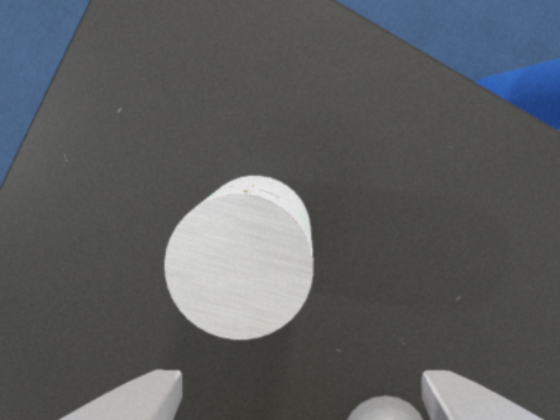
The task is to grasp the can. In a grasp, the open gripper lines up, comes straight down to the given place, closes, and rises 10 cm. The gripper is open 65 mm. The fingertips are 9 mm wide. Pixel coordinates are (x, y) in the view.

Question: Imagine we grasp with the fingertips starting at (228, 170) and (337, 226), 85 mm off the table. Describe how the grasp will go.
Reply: It slips out as the fingers close.
